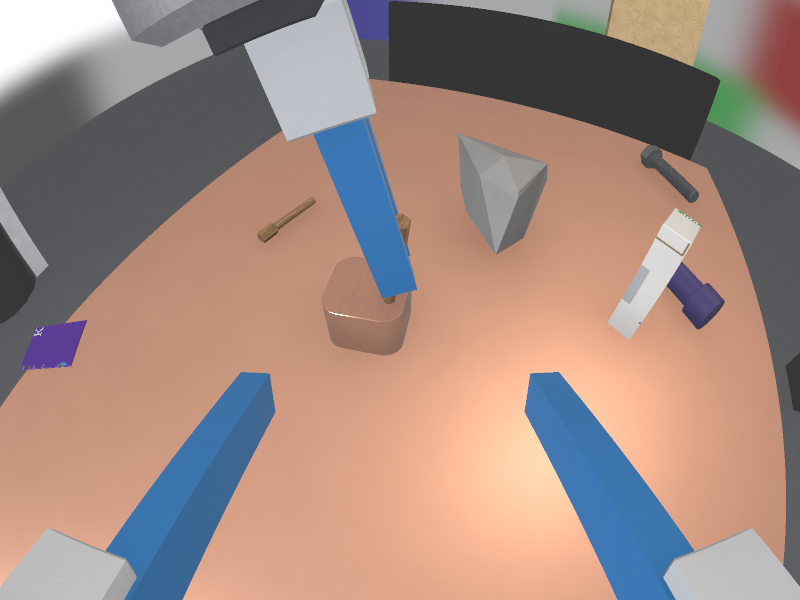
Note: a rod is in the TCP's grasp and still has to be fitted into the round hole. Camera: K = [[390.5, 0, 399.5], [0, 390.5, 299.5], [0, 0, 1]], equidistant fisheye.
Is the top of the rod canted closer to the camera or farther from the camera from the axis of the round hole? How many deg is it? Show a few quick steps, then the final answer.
If it were straight, the rod would be seen about 41° from end-on
It's seen about 33° from end-on
Its top leans 41 - 33 = 8° closer to the camera, so its bottom points farther from the camera
Answer: Closer, 8°
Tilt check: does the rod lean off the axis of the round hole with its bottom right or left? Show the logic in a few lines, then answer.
Bottom at (389, 298)
50 mm back along its center line: (398, 229)
If it were straight, that would be at (387, 218)
The difference has a component of 10.5 px right
At about 2.49 px/mm, that's 10.5 / 2.49 = 4.2 mm
Its top leans asin(4.2 / 50) = 5° that way, so its bottom points left
Answer: Left
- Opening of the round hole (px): (389, 299)
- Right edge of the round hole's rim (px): (395, 299)
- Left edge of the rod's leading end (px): (383, 298)
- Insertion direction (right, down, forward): [0.00, 0.65, 0.76]
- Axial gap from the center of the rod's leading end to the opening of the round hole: 0.6 mm
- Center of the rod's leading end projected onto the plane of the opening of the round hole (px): (389, 299)
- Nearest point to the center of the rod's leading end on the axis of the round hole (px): (389, 298)
